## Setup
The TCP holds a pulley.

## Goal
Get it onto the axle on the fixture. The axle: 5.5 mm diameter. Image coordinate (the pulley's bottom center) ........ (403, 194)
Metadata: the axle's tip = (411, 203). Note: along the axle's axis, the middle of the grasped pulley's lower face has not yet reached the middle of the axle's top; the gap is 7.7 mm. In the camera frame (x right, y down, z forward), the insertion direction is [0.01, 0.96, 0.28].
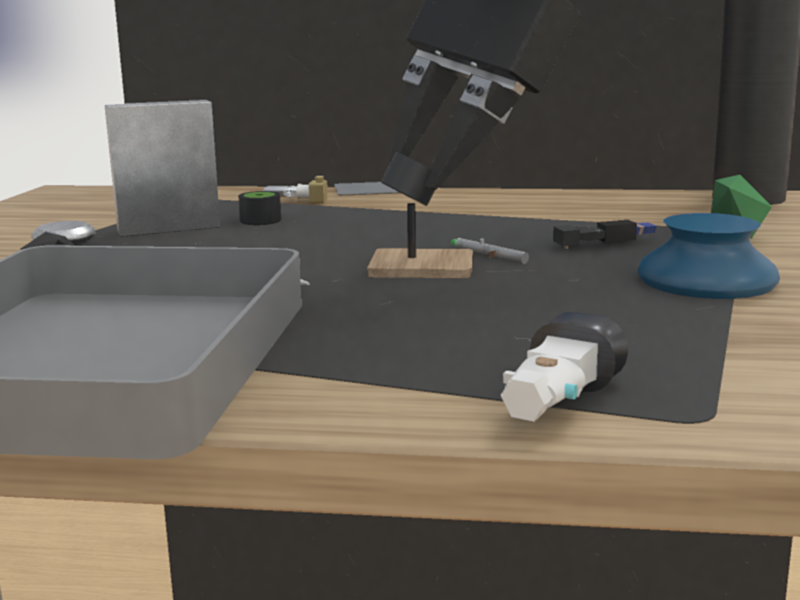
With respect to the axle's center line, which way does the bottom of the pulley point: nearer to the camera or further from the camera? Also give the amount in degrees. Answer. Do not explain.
nearer, 11 degrees
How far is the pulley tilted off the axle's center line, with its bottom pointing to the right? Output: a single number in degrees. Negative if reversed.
-28
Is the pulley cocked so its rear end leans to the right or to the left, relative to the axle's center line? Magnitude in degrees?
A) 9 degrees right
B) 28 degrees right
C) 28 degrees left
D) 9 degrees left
B
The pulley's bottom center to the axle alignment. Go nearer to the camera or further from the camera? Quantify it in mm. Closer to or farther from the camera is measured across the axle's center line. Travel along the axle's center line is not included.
Hard to tell from this view: somewhere between 2.0 mm further and 16.0 mm further. I'd look again from closer, or from another side.
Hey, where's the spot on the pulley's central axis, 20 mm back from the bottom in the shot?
(418, 165)
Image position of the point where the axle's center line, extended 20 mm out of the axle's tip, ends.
(410, 171)
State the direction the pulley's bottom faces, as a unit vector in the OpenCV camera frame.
[-0.46, 0.88, 0.09]
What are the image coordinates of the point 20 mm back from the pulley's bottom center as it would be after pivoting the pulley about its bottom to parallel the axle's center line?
(403, 161)
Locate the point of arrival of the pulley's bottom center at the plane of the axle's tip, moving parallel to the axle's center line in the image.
(403, 207)
